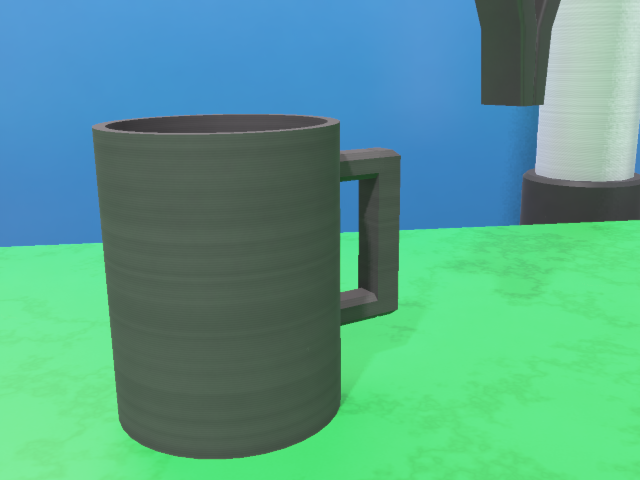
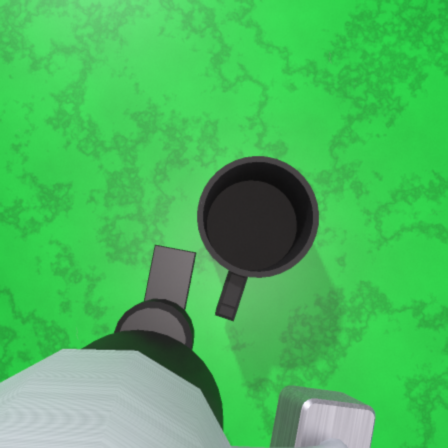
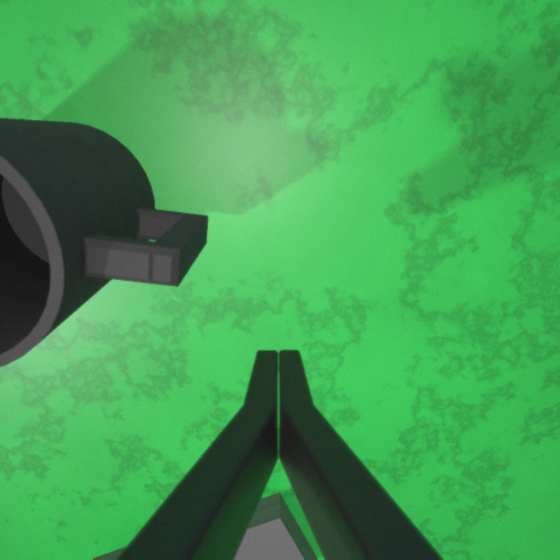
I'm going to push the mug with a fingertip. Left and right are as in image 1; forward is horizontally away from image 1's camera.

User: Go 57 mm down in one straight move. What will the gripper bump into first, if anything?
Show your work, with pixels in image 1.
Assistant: Path of the gripper's tip: [512, 104] to [502, 267]
Height above the table: 91 mm to 34 mm
Nothing is in the way.
Answer: Nothing
